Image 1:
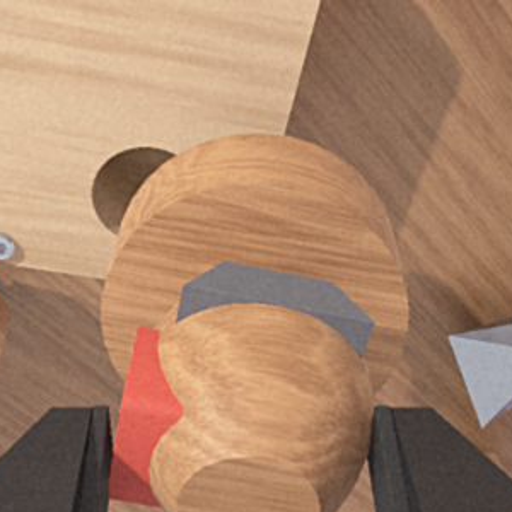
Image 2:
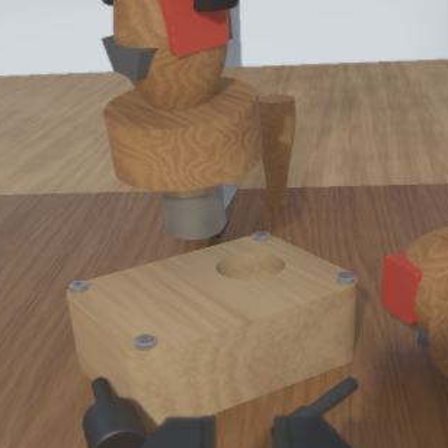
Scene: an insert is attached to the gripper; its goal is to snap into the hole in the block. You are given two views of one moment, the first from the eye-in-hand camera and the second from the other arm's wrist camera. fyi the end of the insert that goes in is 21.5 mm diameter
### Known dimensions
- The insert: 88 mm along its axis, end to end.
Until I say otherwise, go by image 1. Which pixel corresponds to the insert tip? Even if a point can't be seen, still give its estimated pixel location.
(256, 207)

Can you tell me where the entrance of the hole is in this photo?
(148, 198)

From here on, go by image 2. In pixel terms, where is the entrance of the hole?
(250, 265)

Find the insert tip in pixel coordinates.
(197, 227)

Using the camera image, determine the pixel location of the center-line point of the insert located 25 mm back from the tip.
(188, 159)

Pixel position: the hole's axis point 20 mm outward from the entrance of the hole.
(248, 210)

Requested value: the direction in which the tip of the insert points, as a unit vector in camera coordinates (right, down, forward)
[0.11, 0.76, 0.64]

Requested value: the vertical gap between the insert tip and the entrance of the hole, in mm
10

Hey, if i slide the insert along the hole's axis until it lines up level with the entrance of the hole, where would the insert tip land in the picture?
(199, 253)

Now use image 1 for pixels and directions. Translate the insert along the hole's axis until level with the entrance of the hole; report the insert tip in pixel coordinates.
(254, 180)

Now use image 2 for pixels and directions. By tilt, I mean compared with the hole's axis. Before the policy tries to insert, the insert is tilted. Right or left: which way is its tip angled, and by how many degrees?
Right, 3 degrees

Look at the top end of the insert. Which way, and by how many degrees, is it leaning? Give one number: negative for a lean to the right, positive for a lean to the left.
+3°

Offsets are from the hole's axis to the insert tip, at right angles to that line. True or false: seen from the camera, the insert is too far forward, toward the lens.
False

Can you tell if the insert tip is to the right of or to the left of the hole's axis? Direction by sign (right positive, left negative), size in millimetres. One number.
-18

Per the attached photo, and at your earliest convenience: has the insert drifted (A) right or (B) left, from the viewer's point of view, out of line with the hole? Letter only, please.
B

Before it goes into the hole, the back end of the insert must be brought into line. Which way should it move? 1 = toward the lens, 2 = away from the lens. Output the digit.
2

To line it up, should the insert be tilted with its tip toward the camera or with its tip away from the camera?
Tilt it 6° with its tip toward the camera.

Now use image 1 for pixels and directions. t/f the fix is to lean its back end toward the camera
false
